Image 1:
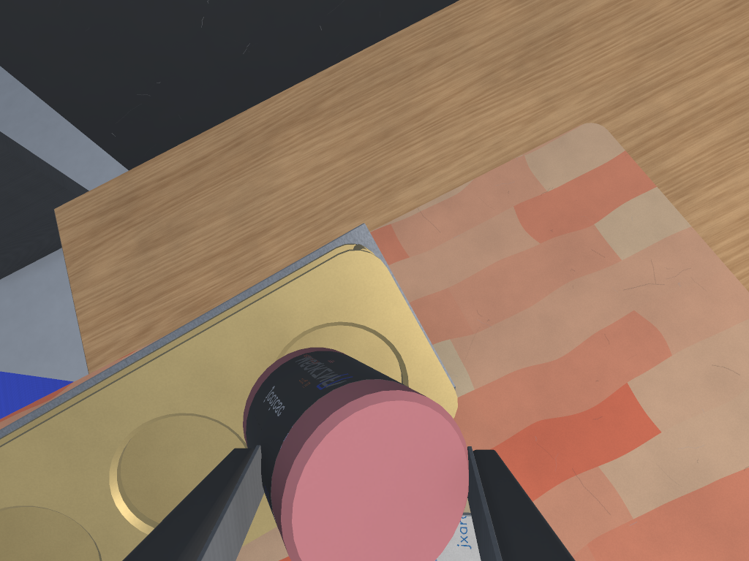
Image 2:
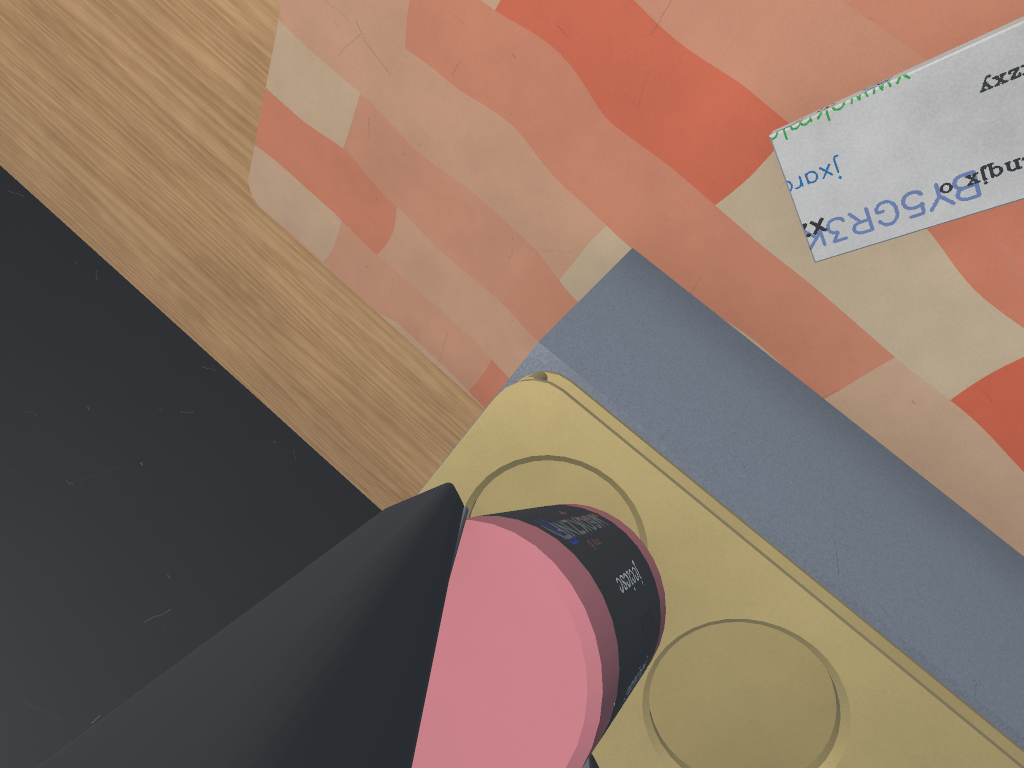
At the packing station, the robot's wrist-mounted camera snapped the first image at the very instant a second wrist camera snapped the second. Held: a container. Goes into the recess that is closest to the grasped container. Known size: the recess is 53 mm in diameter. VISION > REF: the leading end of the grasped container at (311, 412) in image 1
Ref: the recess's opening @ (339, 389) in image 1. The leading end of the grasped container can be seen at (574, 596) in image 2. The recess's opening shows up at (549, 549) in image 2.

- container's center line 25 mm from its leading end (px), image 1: (332, 435)
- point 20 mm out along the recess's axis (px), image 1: (341, 412)
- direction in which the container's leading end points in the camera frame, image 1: [-0.41, -0.03, 0.91]
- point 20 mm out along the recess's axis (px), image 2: (540, 577)
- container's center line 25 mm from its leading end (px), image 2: (542, 615)
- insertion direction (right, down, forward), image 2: [0.18, -0.11, 0.98]
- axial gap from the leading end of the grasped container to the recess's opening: 11 mm
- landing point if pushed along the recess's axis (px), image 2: (576, 580)
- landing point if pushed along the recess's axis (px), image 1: (311, 400)

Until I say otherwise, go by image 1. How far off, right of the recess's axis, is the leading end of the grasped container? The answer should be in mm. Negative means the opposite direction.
-11

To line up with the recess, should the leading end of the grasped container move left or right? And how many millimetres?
11 mm right

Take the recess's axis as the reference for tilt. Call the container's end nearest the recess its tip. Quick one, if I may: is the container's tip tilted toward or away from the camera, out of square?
Away

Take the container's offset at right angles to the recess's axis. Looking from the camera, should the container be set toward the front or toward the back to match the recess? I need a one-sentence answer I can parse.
It should be set toward the front.

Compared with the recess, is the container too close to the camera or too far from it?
Too far

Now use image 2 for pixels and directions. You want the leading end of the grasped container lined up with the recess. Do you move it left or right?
left

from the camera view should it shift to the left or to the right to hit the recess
to the left
